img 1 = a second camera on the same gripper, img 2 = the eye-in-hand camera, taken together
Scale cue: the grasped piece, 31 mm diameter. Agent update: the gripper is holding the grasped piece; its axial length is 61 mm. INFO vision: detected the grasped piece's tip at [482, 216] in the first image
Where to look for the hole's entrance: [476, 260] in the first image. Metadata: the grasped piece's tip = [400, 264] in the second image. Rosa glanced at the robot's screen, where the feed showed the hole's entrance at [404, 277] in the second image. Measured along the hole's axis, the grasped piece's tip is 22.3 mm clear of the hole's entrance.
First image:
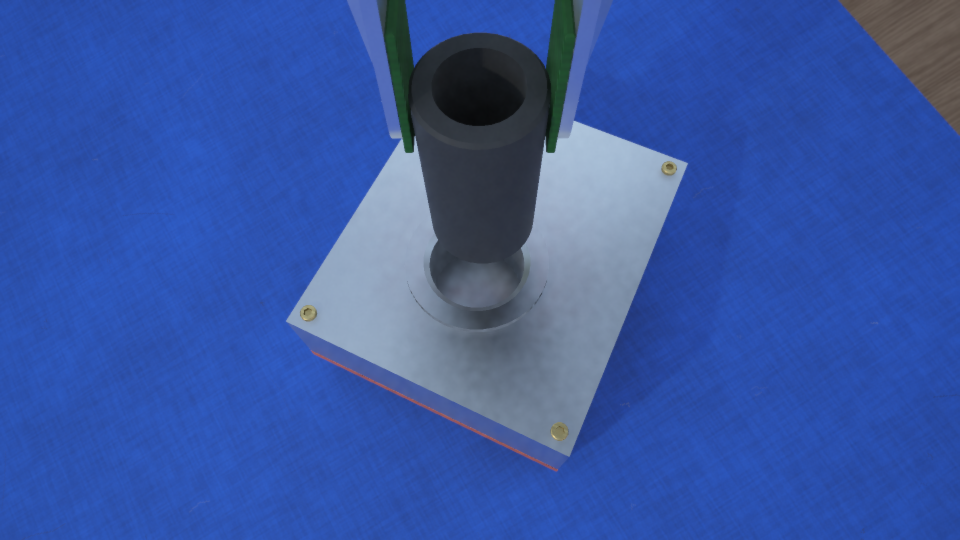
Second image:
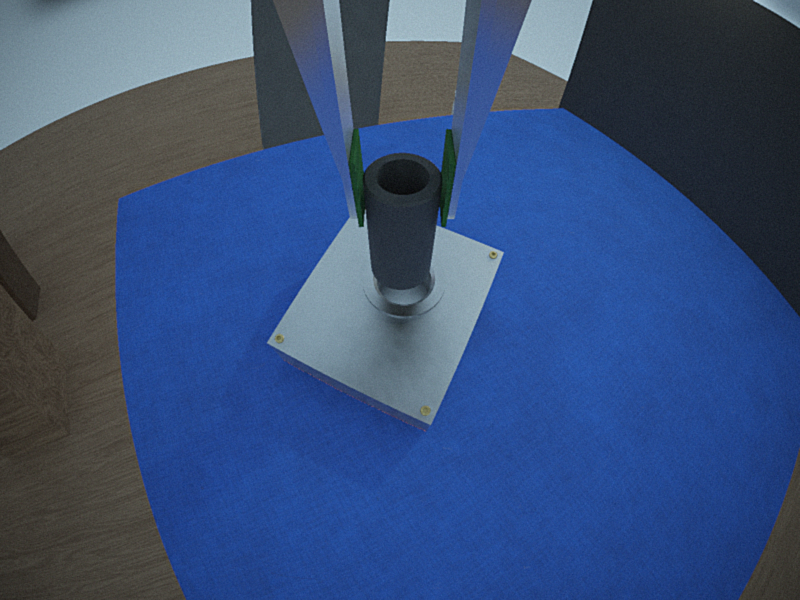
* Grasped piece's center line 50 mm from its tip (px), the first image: [480, 118]
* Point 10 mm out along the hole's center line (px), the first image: [476, 247]
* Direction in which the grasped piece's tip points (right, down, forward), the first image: [0.02, 0.38, 0.93]
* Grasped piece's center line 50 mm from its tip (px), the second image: [402, 196]
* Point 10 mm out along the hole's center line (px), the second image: [404, 269]
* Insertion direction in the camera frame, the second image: [-0.01, 0.45, 0.89]
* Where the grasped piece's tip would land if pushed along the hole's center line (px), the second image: [400, 284]
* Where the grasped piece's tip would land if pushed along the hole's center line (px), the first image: [482, 248]
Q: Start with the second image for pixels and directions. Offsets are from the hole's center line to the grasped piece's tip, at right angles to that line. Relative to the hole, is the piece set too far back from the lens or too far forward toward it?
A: Too far forward toward the lens, 4 mm.
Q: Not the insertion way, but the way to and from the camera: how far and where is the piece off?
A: 4 mm too close to the camera
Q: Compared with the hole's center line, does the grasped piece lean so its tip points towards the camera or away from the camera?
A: Towards
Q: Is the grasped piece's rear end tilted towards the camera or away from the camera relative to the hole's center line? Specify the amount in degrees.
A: Away, 2°
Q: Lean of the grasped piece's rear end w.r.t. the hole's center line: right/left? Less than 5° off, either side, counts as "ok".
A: ok
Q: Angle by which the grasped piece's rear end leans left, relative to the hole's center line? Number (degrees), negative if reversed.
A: 0
